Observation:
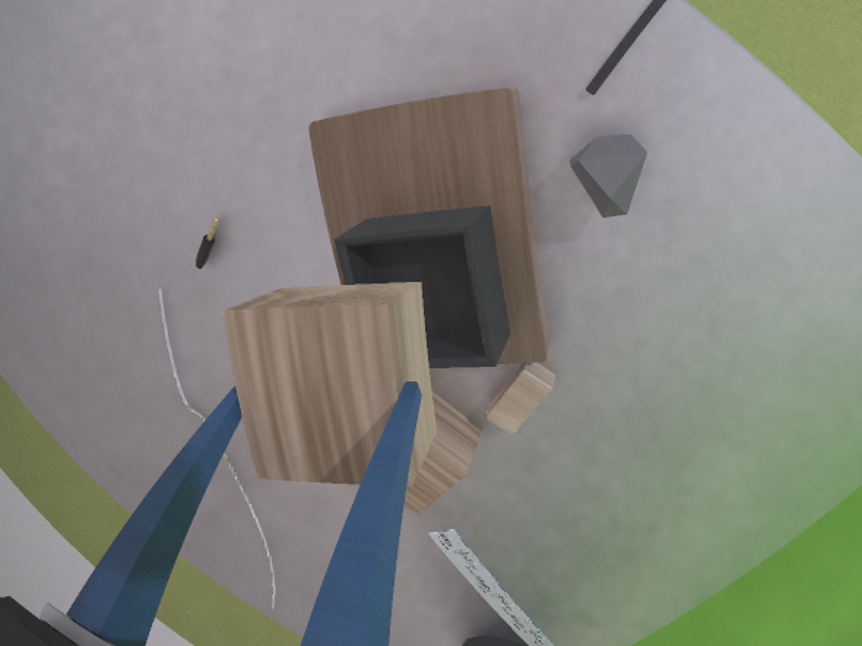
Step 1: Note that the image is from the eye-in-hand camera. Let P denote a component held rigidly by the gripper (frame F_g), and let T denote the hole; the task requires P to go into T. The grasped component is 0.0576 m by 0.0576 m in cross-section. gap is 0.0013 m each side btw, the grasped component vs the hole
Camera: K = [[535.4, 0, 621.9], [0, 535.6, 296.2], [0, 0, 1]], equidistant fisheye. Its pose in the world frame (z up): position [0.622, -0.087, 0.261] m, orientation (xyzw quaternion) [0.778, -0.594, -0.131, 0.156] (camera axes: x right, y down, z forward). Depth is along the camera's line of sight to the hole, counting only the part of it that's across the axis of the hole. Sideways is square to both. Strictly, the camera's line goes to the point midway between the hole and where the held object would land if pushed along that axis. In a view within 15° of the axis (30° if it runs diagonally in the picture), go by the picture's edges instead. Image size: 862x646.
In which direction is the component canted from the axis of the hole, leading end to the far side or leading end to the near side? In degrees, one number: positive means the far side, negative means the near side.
15.0

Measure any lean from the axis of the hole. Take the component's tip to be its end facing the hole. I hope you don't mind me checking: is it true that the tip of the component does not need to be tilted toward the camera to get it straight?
No

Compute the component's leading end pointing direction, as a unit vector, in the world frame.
[-0.25, 0.08, -0.96]

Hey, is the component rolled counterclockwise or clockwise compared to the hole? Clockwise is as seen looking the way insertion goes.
clockwise

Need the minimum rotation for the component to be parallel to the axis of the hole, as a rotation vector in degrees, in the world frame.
[-5, -15, 0]

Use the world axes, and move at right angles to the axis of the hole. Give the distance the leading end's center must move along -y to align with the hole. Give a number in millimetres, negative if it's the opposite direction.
2
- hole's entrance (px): (412, 304)
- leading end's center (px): (356, 360)
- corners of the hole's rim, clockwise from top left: (343, 248), (461, 236), (484, 358), (374, 361)
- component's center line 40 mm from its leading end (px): (314, 398)
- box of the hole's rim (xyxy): [343, 236, 484, 361]
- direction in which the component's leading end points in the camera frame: [-0.13, -0.18, 0.98]
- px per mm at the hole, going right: 2.1
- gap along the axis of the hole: 57 mm
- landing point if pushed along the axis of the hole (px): (409, 299)
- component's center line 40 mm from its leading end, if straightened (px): (305, 423)
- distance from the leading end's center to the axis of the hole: 3 mm
